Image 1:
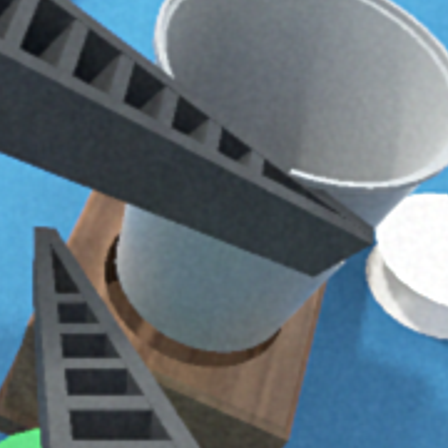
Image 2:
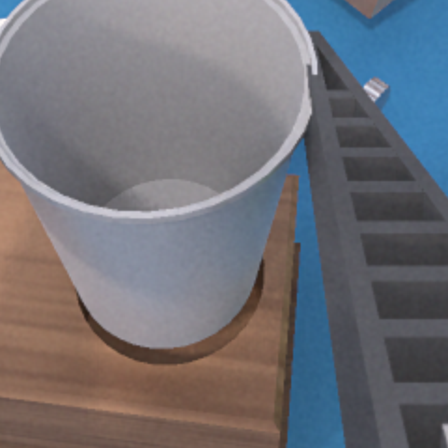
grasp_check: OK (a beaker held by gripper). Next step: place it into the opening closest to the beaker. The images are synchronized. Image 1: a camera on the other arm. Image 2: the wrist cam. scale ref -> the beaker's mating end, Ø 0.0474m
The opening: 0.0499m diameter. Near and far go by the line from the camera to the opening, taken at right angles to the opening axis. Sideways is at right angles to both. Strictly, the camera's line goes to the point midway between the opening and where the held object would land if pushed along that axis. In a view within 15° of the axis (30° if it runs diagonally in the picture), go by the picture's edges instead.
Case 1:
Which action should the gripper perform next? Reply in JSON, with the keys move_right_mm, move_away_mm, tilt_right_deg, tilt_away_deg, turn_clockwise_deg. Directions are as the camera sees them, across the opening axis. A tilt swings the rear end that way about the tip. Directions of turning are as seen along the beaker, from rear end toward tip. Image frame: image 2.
{"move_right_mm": 0.6, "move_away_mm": -0.8, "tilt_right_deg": 0, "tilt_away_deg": 0, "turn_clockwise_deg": 0}
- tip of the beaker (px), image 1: (203, 273)
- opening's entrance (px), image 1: (195, 285)
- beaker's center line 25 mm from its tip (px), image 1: (233, 216)
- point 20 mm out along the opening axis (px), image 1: (217, 241)
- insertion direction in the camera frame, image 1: [-0.14, 0.66, 0.74]
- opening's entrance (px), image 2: (170, 268)
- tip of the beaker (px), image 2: (166, 257)
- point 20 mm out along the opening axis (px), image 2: (166, 230)
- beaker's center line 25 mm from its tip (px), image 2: (162, 206)
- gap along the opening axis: 5.0 mm
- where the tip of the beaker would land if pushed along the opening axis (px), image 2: (167, 266)
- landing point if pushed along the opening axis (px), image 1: (198, 283)
